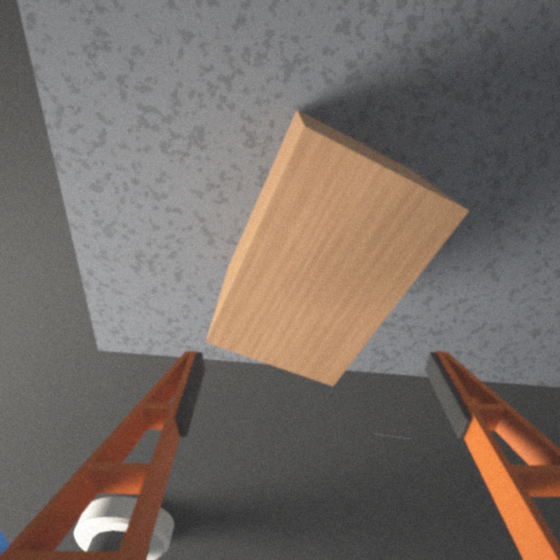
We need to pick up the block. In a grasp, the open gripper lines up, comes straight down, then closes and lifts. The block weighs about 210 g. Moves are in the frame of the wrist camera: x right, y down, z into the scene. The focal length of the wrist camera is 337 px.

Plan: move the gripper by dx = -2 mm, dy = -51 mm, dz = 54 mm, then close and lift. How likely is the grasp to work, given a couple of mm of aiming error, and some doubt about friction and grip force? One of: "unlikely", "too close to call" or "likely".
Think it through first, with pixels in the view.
Open fingertips: [225, 229] and [374, 228]
Their height above the table: 15 mm
Way in: a finger hits the block at [412, 269].
Answer: unlikely
